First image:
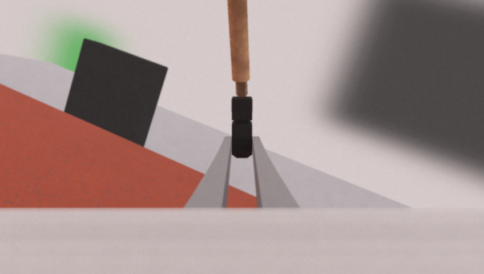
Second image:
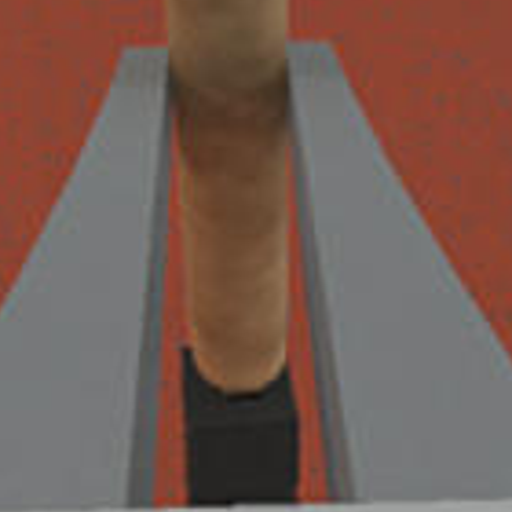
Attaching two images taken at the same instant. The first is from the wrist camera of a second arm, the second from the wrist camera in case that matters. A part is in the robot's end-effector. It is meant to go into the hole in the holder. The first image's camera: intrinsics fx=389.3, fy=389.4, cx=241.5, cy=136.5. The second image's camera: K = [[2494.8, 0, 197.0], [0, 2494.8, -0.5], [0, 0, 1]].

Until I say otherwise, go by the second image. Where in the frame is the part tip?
[238, 371]
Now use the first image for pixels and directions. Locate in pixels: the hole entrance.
[242, 97]
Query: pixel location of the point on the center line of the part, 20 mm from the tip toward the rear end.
[239, 45]
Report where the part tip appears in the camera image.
[241, 95]
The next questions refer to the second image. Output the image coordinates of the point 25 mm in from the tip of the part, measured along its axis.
[233, 220]
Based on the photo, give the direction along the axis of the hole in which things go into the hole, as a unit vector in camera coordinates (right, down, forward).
[0.02, 0.77, 0.64]
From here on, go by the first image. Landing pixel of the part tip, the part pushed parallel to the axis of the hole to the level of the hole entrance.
[241, 97]
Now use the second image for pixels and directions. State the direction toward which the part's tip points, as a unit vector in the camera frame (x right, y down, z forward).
[0.03, 0.53, 0.85]
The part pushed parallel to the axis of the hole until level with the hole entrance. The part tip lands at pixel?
[238, 378]
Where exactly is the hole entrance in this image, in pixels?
[238, 378]
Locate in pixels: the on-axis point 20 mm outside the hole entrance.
[235, 189]
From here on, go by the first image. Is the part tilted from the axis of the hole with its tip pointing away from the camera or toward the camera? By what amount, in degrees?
Away, 18 degrees
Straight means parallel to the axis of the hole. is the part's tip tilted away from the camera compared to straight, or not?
yes
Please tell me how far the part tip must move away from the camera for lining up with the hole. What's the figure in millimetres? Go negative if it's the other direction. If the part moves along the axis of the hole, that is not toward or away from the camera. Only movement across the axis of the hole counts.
-0.1
